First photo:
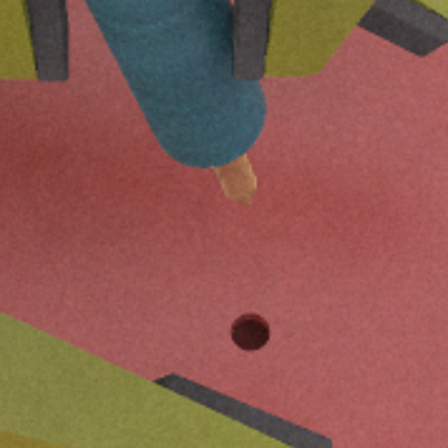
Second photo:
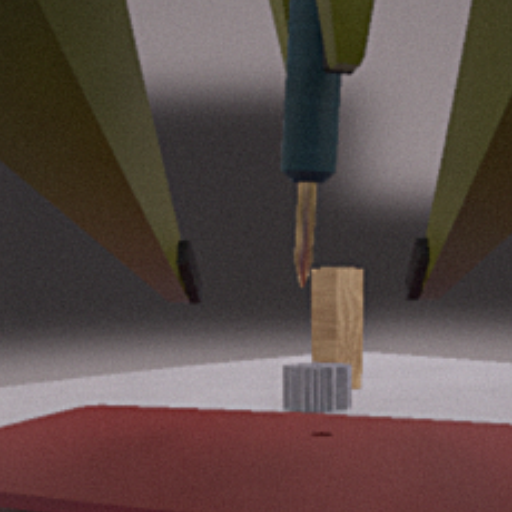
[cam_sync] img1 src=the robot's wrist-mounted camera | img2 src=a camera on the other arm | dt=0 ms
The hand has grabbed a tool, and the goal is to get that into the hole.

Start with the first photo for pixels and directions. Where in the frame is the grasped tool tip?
(248, 204)

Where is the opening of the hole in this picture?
(250, 332)

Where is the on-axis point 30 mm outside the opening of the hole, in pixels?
(249, 224)

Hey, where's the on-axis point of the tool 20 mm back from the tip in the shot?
(208, 114)

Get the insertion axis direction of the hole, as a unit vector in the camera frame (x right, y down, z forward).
[0.04, 0.22, 0.97]

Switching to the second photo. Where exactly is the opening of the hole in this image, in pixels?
(321, 434)

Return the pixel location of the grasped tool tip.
(302, 287)

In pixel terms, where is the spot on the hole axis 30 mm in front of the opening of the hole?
(321, 264)

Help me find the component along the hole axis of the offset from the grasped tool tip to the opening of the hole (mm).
26.1 mm

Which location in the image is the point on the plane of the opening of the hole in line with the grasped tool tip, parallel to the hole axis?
(303, 435)

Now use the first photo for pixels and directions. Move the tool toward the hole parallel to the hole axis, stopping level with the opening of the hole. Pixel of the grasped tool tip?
(248, 300)

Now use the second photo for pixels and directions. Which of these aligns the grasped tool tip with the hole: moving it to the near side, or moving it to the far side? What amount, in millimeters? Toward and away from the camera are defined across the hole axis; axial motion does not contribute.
far side, 1.1 mm

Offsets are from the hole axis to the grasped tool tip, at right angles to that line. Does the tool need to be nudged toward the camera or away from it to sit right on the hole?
Away from it

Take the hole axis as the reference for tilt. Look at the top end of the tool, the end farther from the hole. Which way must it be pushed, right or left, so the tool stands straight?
Left

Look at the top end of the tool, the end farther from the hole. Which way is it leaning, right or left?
Right

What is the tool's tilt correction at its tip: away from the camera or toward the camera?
The tip needs 8° toward the camera.

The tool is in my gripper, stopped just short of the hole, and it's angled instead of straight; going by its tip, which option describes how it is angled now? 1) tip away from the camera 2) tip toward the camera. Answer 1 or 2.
1

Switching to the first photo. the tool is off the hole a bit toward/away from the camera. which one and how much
away, 3.4 mm

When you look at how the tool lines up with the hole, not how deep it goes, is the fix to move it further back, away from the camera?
No
